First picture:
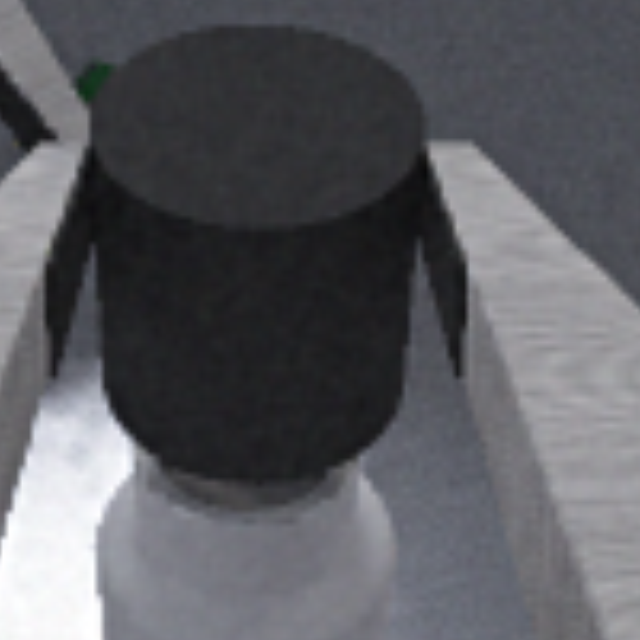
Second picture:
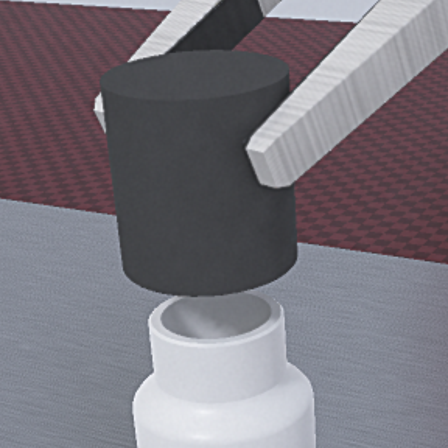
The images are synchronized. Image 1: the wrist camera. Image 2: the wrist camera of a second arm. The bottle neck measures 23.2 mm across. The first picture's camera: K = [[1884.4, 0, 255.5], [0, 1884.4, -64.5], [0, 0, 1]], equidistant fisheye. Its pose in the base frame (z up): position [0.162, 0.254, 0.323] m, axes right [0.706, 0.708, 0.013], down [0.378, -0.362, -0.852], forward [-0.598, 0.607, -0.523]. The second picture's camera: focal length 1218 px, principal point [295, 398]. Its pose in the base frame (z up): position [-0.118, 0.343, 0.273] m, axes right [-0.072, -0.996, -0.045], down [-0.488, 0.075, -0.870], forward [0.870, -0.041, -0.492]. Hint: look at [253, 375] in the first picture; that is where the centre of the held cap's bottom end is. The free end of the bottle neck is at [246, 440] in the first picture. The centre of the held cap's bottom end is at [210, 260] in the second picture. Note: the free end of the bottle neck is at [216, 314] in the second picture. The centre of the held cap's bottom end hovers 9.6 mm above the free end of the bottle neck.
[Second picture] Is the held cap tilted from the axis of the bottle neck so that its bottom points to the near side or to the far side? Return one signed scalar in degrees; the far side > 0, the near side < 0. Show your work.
If it were straight, the held cap would be seen about 67° from end-on
It's seen about 67° from end-on
Its tail end leans 67 - 67 = 0°
Final answer: 0
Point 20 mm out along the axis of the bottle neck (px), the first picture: [248, 294]
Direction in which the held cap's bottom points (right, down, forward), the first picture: [-0.01, 0.85, 0.52]
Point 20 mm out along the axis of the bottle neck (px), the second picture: [206, 202]
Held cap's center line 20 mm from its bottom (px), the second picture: [200, 144]
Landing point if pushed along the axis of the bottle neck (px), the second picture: [215, 312]
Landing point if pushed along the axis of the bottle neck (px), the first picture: [252, 442]
